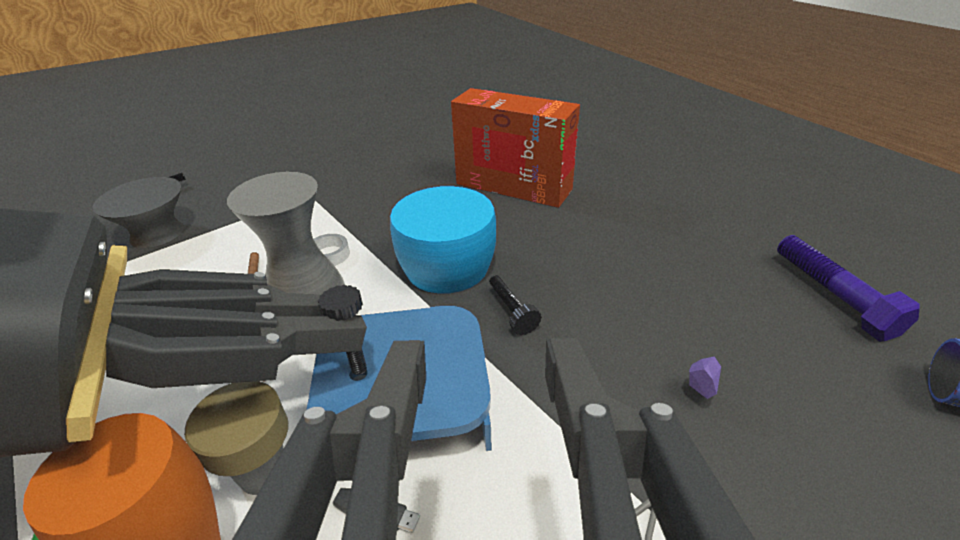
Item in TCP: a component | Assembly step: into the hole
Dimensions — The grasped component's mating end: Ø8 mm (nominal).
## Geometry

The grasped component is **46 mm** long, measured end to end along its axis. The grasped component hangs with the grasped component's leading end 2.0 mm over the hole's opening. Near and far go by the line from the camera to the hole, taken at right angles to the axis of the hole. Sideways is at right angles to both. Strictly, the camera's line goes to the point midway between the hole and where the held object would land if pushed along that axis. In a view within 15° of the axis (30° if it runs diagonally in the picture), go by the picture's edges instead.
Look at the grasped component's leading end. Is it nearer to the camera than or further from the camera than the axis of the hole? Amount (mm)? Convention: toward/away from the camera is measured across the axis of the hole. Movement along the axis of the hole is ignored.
0.6 mm further

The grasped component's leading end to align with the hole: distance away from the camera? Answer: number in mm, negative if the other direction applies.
-0.6

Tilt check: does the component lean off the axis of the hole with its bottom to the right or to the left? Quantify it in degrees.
0 degrees

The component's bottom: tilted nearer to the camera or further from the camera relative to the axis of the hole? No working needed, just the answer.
nearer

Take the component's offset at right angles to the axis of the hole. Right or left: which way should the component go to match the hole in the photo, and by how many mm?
Left, 0.9 mm

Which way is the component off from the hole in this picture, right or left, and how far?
Right, 0.9 mm
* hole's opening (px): (358, 373)
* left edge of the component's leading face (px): (351, 372)
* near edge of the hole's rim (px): (360, 380)
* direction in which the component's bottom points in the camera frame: [0.07, 0.82, 0.56]
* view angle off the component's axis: 47 degrees
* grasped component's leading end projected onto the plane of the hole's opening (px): (360, 372)
